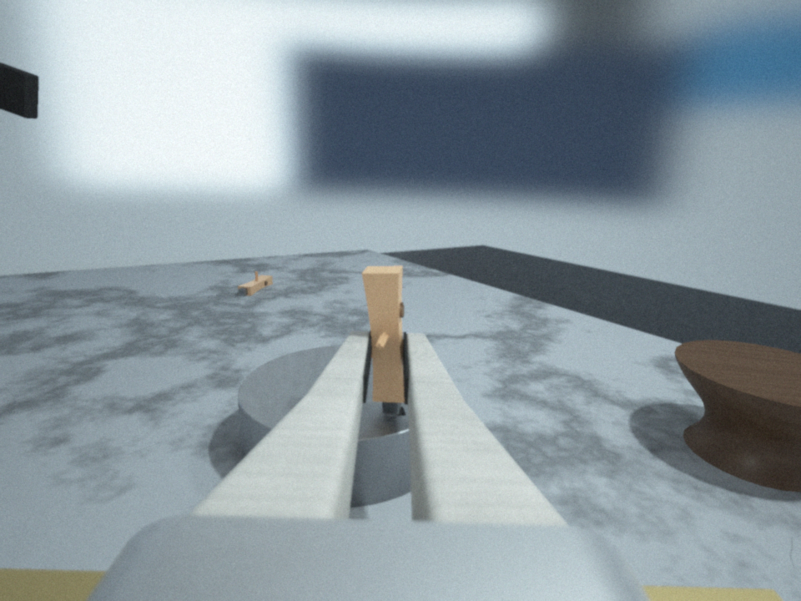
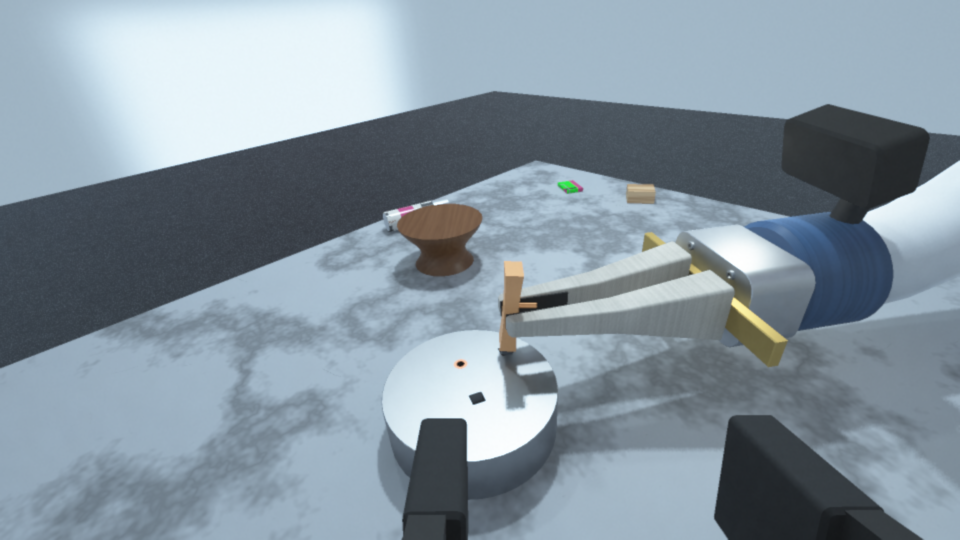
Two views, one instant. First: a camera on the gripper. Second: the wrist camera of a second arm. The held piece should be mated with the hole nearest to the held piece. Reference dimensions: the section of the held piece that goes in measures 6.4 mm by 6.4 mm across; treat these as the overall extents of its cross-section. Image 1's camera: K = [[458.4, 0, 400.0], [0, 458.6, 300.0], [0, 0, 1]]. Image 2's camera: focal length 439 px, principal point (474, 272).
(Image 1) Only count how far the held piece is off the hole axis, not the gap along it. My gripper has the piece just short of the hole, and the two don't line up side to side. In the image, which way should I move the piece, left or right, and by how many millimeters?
Right, 1.3 mm

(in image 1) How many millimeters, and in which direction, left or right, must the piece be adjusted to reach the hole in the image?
1.3 mm, right

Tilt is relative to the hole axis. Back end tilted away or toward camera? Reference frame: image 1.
toward

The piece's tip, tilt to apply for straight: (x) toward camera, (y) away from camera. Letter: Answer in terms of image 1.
x

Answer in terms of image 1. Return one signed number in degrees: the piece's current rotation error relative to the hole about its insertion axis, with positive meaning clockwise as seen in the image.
19.8

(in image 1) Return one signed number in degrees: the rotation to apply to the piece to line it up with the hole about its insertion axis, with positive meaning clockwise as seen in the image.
-19.8

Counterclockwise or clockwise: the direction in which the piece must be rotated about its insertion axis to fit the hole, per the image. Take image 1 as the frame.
counterclockwise

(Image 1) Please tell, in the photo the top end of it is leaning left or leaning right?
left

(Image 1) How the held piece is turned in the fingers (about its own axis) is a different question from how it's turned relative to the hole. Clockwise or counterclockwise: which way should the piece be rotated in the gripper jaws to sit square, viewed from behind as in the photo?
Counterclockwise

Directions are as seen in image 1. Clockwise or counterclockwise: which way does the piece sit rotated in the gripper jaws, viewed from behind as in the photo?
Clockwise

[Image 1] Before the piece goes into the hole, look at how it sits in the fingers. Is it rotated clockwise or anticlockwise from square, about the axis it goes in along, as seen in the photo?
It's rotated clockwise from square.
